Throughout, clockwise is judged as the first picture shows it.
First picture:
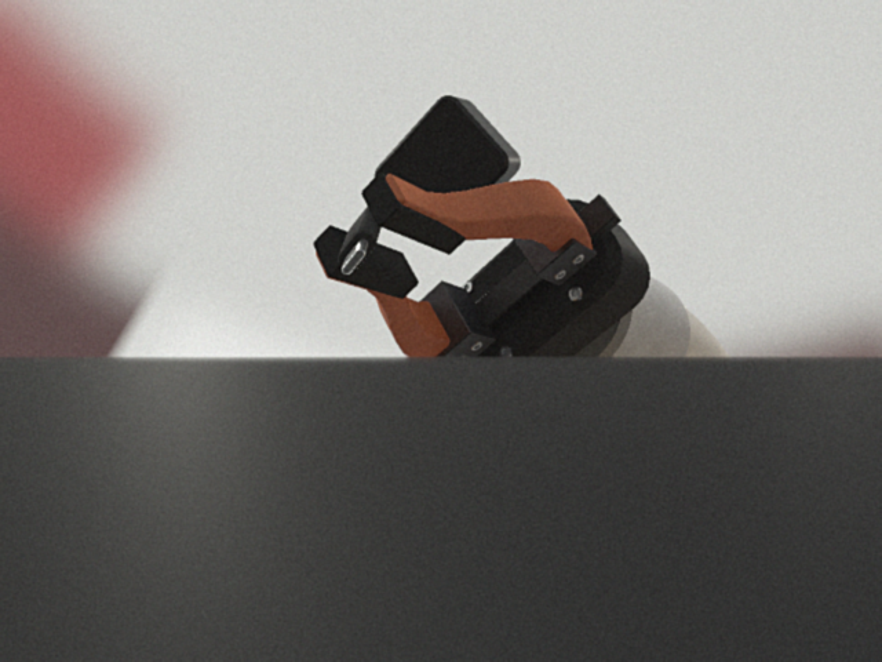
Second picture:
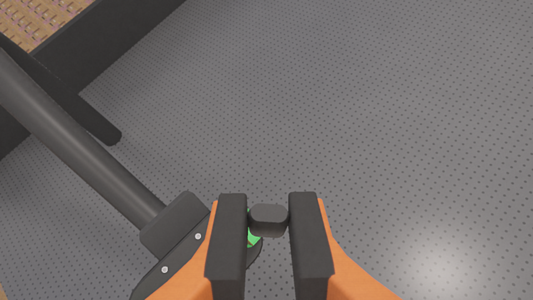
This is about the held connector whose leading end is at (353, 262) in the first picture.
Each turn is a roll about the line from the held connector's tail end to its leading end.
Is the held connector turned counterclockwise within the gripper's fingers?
yes
